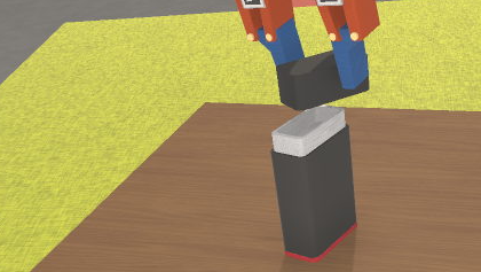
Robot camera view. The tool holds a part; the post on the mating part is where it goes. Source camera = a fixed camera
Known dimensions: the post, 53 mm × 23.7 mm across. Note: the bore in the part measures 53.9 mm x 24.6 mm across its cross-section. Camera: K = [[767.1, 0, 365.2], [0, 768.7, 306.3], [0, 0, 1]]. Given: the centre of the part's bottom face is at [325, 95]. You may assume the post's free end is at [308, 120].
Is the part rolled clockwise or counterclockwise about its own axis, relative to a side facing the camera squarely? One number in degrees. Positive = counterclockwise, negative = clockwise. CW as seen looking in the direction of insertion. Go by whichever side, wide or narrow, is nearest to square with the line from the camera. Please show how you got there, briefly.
Across its bottom, its midline runs from [287, 106] to [361, 84]
Square to the camera, that would run from [282, 99] to [368, 91]
So it's rolled about 30° counterclockwise
So: 30
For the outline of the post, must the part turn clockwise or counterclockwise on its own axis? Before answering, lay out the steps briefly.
Across its bottom, its midline runs from [287, 106] to [361, 84]
Matched to the post, that would run from [301, 110] to [347, 81]
So it's rolled about 25° clockwise
So: Counterclockwise
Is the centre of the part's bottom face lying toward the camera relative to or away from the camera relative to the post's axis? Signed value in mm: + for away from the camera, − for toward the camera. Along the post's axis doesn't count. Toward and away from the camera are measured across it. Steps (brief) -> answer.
Bottom at [325, 95], post at [308, 120]
Gap along the axis ≈ 9.1 mm
Pushed straight on, it lands at [326, 108]
Its miss has a component of 10.2 px away from the camera
Scale that way ≈ 0.6 px/mm
Offset = 10.2 / 0.6 = 17.0 mm
So: 17.0
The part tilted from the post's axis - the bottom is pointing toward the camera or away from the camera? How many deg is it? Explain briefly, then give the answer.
If it were straight, the part would be seen about 69° from end-on
It's seen about 70° from end-on
Its back end leans 70 - 69 = 1° away from the camera, so its bottom points toward the camera
So: 1 degree toward
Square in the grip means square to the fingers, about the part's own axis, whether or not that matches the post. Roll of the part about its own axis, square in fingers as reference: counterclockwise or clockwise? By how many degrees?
25 degrees clockwise
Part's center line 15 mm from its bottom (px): [323, 72]
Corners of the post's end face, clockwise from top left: [269, 133], [315, 103], [346, 108], [300, 139]
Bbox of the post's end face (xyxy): [269, 103, 346, 139]
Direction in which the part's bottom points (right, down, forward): [0.07, 0.81, 0.58]
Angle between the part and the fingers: 10 degrees
